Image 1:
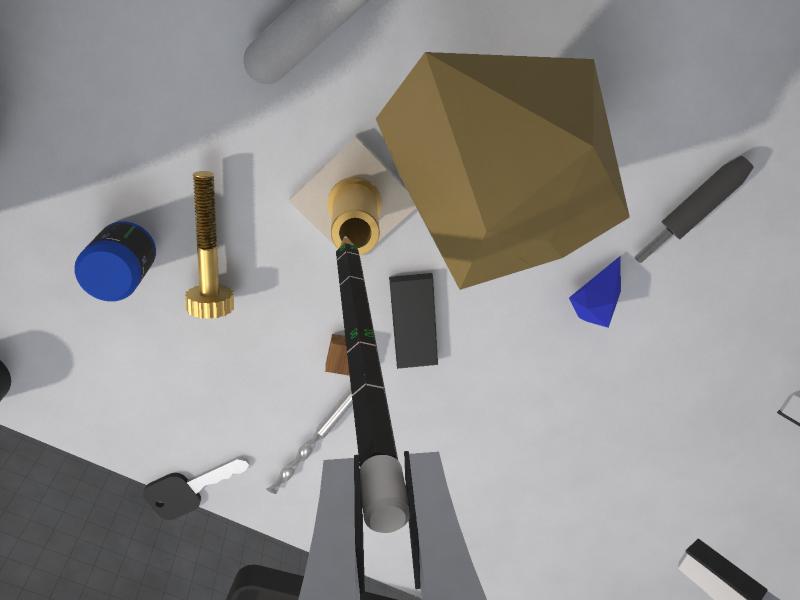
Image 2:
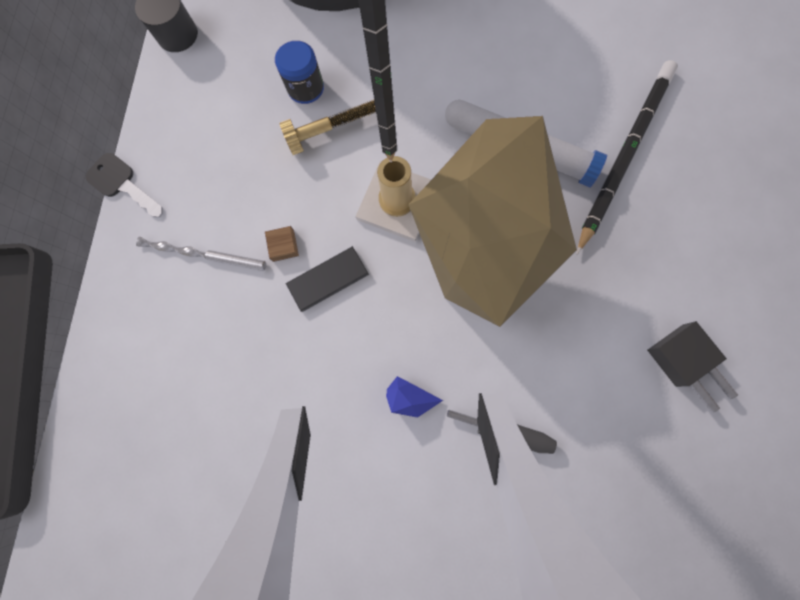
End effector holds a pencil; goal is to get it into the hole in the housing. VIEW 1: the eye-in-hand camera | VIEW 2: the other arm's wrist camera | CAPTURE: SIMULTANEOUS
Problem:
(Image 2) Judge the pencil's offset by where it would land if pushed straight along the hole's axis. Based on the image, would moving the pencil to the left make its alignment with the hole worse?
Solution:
Yes
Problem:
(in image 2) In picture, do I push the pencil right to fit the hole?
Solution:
Yes
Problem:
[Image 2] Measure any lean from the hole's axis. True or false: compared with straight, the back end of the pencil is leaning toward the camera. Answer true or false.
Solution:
true
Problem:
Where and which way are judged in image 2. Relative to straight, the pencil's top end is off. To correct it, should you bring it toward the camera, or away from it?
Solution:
away
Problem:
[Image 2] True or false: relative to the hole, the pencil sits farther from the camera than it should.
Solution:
True
